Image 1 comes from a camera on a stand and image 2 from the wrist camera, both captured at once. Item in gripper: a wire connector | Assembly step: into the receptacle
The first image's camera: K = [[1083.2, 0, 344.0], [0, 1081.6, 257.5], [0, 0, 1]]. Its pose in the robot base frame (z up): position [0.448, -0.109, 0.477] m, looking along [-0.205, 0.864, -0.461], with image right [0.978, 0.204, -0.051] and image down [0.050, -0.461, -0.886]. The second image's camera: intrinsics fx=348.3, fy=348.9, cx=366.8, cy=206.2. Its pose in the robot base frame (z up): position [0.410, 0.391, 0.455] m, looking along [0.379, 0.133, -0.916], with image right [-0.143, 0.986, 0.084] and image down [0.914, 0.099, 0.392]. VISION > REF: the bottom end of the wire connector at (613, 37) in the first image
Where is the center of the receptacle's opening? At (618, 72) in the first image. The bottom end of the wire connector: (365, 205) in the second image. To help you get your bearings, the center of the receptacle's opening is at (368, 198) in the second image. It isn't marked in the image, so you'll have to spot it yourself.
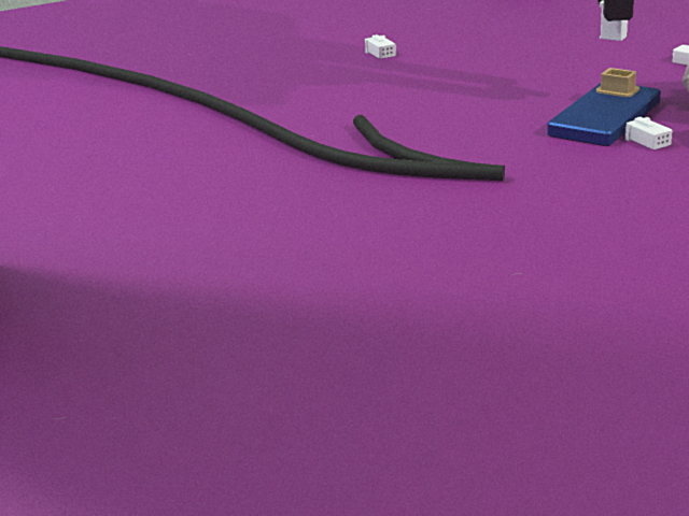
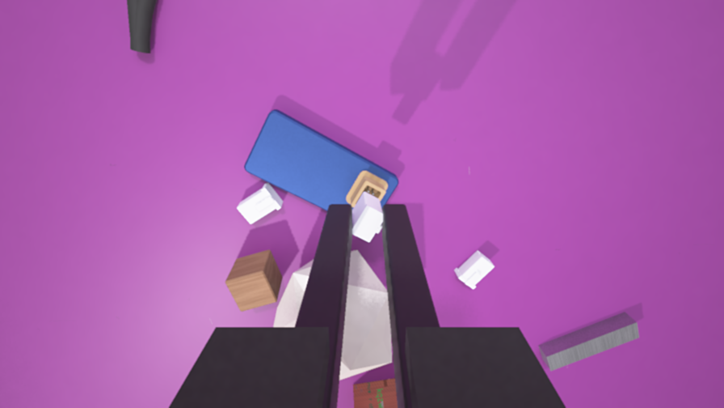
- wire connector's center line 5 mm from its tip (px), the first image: (613, 27)
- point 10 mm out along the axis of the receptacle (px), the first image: (620, 52)
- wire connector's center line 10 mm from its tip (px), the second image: (366, 216)
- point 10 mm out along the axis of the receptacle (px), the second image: (370, 207)
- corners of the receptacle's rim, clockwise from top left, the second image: (366, 184), (381, 192), (369, 212), (354, 204)
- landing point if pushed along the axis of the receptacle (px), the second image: (362, 190)
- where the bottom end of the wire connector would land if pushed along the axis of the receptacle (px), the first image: (611, 74)
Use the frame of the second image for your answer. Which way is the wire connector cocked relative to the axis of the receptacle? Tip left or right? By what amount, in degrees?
1° right
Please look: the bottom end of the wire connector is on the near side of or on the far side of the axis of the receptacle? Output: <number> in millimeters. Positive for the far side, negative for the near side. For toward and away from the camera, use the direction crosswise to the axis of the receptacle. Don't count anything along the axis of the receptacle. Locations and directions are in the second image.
-4.7
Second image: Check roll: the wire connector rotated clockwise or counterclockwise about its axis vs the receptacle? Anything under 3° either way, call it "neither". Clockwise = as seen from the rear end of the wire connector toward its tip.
neither
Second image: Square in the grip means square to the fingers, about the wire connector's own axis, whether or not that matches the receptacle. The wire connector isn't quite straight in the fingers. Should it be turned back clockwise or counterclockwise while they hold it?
It should be turned back counterclockwise, 30 degrees.
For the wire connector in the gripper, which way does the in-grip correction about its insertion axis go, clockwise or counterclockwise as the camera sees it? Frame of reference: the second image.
counterclockwise
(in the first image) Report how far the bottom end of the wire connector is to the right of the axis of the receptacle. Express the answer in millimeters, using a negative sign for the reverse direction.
-3.7
